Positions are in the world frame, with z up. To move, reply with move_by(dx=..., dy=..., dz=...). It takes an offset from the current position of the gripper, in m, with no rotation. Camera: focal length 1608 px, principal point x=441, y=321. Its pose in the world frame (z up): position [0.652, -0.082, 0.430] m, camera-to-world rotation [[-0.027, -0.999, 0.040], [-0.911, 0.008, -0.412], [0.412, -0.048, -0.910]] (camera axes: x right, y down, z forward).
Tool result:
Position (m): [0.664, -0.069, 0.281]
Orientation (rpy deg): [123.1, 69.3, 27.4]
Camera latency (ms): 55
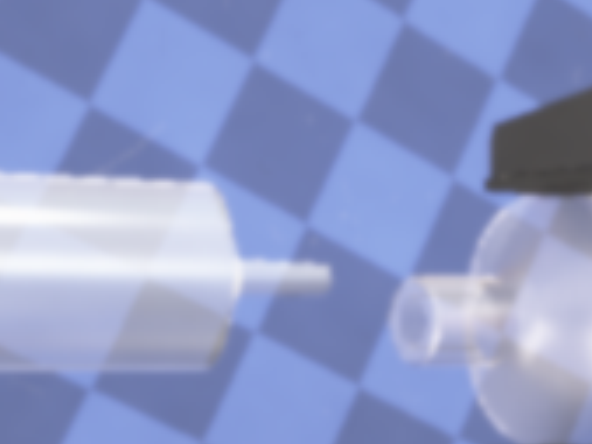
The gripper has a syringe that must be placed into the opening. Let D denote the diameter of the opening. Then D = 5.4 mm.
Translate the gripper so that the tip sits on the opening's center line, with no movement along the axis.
move_by(dx=-0.004, dy=0.000, dz=-0.001)
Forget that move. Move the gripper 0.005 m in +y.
move_by(dx=0.000, dy=0.005, dz=0.000)
